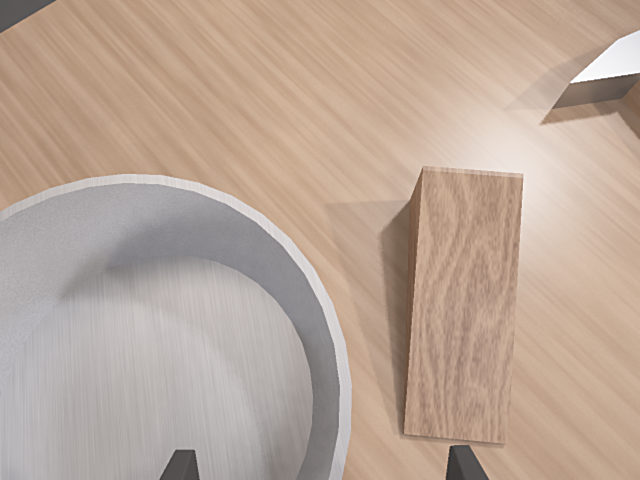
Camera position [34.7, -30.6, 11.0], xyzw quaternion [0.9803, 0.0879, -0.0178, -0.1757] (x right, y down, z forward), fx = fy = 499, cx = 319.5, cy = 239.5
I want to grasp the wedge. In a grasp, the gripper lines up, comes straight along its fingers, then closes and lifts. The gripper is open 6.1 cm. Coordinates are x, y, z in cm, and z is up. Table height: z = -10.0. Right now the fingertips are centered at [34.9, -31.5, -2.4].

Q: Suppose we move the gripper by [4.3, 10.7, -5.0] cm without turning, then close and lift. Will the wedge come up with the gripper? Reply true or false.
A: true

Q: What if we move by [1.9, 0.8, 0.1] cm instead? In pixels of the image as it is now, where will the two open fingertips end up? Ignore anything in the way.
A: [278, 449] and [526, 445]

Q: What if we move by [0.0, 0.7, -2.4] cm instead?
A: [222, 437] and [430, 433]

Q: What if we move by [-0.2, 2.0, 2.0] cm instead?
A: [192, 374] and [467, 370]

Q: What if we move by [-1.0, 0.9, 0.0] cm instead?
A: [169, 420] and [411, 417]

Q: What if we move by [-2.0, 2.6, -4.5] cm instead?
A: [190, 367] and [365, 364]
